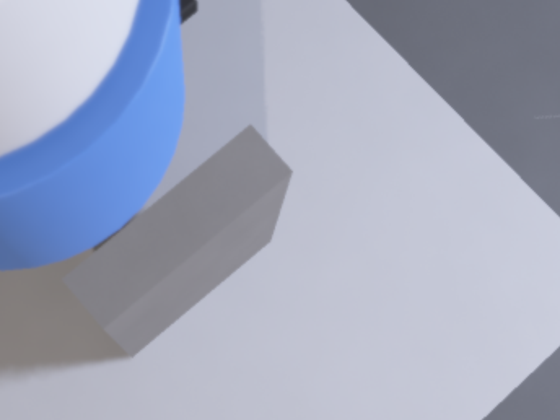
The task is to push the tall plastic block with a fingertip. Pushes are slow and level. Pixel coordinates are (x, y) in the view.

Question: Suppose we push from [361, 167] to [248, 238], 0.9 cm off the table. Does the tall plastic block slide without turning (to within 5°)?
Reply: Yes.
